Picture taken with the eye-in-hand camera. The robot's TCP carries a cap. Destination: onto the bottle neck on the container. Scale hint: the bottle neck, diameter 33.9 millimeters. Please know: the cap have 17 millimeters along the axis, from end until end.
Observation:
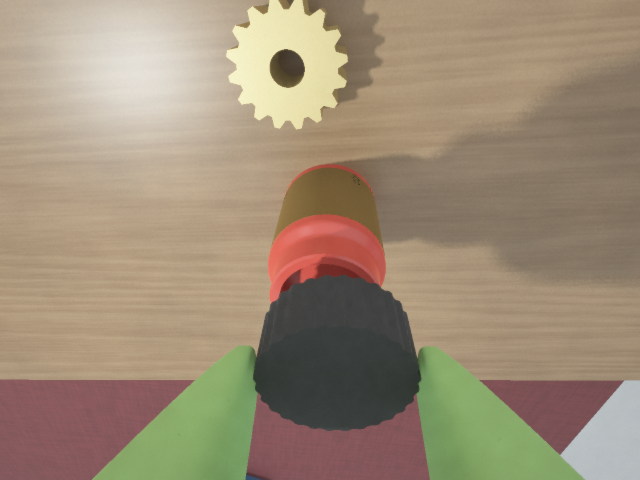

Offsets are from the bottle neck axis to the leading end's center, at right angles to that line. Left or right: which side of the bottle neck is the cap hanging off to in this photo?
right
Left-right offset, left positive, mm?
-3 mm
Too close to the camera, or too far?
Too far.
